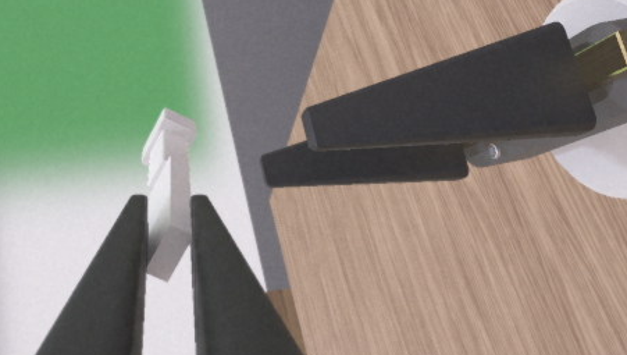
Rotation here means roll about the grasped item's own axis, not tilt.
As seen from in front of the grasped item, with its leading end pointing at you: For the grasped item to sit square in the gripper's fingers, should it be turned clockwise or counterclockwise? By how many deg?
26° clockwise
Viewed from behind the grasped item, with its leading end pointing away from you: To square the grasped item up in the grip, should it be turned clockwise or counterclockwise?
counterclockwise
